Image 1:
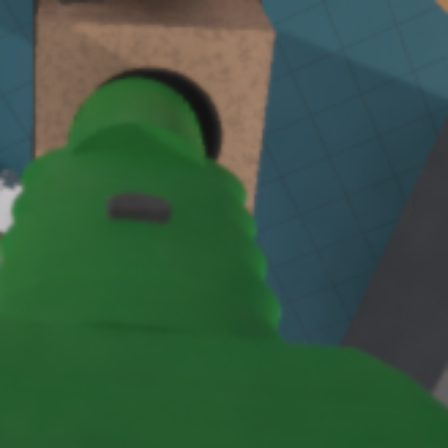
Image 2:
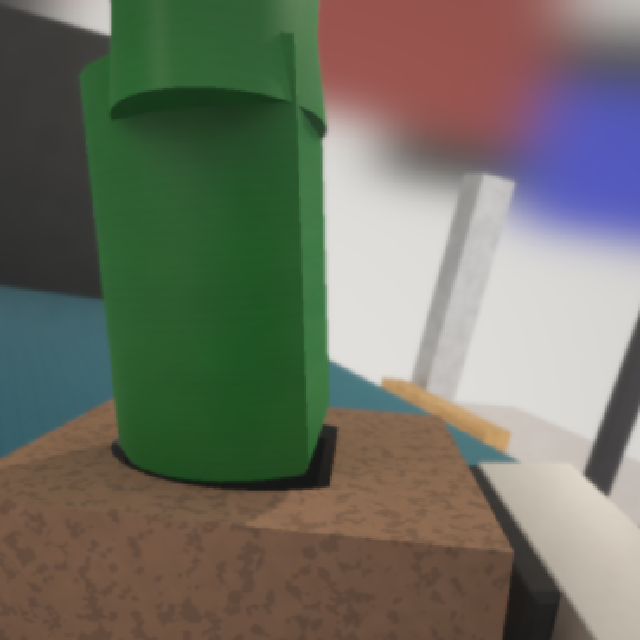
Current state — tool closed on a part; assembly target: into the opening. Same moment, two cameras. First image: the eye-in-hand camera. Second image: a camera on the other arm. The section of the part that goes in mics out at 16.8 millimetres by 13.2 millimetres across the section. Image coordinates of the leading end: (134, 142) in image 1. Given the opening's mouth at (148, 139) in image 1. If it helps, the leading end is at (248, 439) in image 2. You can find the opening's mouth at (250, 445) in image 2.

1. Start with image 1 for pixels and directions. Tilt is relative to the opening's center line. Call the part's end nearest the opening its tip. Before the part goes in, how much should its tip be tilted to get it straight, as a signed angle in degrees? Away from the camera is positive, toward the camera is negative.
-5°
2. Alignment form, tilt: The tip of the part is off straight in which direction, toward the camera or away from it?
The tip is off straight by 5° away from the camera.
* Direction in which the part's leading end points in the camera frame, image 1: [0.02, -0.43, 0.90]
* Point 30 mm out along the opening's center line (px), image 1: (160, 243)
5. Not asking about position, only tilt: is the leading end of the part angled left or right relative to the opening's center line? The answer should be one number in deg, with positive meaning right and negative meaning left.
1
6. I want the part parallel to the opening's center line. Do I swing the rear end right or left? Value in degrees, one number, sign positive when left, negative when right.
-1
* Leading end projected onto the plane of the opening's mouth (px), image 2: (247, 452)
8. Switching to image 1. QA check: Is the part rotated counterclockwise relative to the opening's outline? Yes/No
No
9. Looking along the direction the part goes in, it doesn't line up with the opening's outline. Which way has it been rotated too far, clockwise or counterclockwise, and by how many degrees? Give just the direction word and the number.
clockwise 2
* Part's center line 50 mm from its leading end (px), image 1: (132, 306)
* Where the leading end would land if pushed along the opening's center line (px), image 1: (134, 140)
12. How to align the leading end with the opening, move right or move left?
Right
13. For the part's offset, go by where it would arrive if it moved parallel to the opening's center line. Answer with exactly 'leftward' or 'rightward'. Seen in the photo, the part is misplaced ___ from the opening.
leftward
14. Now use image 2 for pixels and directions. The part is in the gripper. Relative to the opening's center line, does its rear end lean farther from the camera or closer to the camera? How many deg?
Closer, 1 deg
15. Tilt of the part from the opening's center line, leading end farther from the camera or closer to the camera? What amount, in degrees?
Farther, 1 deg
